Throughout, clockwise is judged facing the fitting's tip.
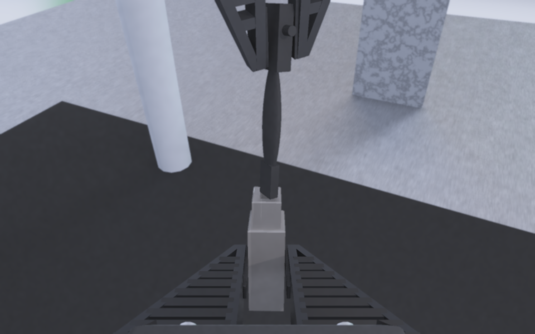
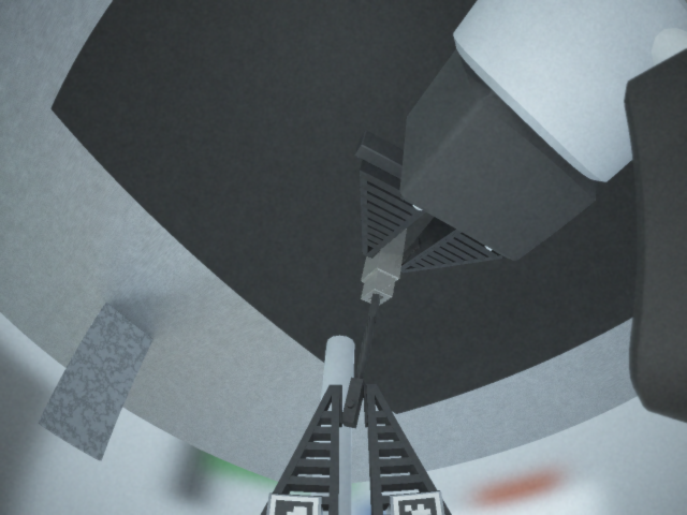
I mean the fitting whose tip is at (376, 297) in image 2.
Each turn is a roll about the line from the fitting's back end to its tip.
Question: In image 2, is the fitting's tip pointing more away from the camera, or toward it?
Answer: Away
